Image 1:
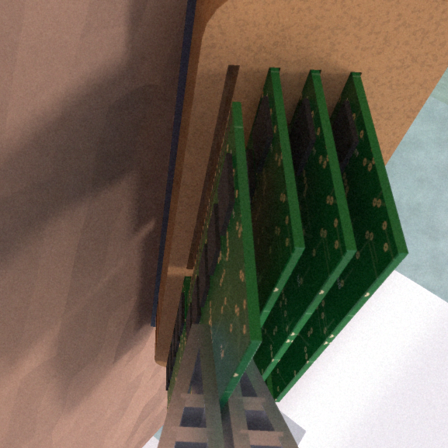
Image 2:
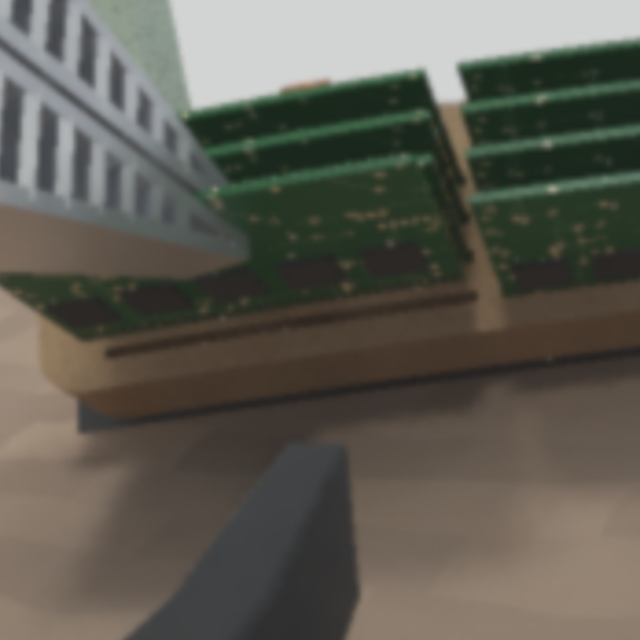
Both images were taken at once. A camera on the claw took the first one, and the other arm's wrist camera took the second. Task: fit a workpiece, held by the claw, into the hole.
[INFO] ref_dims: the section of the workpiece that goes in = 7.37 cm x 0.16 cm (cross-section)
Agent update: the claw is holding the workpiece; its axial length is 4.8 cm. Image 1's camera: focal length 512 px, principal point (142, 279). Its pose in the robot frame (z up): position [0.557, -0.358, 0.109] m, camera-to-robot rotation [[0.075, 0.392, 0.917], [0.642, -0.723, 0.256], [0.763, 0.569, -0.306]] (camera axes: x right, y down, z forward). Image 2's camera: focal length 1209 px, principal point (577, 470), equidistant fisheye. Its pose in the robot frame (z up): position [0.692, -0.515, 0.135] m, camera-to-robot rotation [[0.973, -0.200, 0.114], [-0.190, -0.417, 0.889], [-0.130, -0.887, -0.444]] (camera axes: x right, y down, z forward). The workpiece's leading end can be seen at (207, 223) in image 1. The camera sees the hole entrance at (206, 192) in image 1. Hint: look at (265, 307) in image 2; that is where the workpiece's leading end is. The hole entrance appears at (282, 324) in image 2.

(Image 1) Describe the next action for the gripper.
It's lined up and straight, so slide it straight in.
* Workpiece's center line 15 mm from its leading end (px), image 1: (209, 275)
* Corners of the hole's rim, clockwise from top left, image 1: (227, 68), (239, 69), (193, 267), (186, 267)
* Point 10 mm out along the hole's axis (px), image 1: (207, 223)
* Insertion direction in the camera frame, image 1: [0.04, -0.86, 0.51]
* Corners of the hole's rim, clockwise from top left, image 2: (108, 348), (472, 291), (473, 302), (108, 359)
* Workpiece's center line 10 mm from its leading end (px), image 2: (248, 289)
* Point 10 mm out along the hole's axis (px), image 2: (266, 307)
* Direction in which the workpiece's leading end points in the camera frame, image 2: [0.07, 0.19, 0.98]
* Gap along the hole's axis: 10.0 mm
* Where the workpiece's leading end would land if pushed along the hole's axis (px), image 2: (282, 325)
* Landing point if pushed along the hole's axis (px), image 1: (206, 191)
